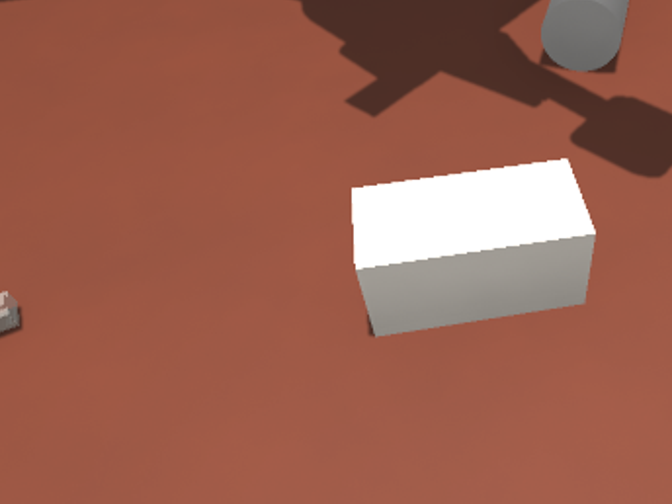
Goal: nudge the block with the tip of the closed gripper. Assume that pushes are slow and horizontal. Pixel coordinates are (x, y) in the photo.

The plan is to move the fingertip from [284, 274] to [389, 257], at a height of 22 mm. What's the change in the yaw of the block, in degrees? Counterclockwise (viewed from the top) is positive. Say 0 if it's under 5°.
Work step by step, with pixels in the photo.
In the photo, it goes mostly right.
The center of mass is at [471, 247].
The push's line passes through the center of mass.
Pushing right, through the center of mass, slides it with almost no turn.
Answer: 0
